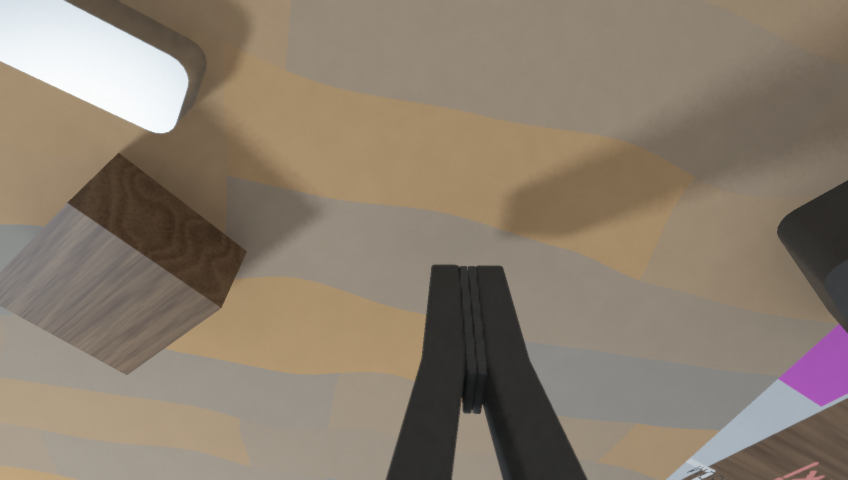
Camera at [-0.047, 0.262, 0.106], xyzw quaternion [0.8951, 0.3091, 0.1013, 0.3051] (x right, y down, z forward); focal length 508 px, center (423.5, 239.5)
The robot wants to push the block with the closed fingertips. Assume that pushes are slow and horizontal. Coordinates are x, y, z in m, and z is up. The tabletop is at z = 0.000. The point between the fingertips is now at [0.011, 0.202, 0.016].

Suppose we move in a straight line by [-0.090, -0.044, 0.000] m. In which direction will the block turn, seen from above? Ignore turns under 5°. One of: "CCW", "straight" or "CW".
CCW

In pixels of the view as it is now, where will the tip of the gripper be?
[18, 214]

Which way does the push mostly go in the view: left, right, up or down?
left

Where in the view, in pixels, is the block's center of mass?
[122, 271]

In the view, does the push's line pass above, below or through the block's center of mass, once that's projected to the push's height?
Above it
